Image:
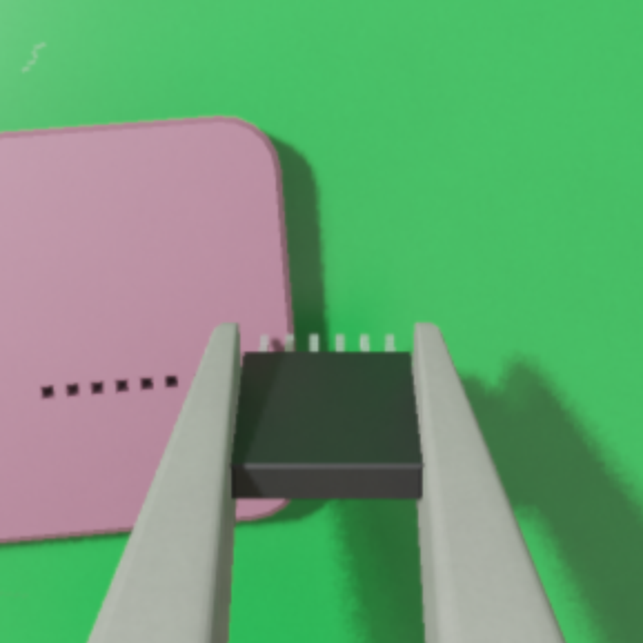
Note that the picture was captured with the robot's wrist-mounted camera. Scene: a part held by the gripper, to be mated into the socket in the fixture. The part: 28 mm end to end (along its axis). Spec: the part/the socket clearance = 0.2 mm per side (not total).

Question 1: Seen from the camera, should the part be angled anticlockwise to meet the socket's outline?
Yes
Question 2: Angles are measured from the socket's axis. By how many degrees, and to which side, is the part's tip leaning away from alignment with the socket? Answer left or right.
4 degrees, right
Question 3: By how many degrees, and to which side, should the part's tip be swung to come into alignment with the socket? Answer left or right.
4 degrees, left
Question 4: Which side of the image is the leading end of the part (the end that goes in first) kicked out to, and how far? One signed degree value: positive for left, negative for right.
-4°
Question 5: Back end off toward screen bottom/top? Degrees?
Toward screen bottom, 18°
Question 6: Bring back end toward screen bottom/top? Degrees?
Toward screen top, 18°
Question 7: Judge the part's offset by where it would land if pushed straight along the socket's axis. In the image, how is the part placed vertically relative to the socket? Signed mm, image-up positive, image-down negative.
+5 mm
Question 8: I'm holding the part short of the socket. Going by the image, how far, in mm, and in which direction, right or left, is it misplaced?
22 mm, right
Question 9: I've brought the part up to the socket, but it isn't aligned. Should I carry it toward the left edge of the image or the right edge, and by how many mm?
The left edge, 22 mm
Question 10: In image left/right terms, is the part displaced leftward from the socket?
No
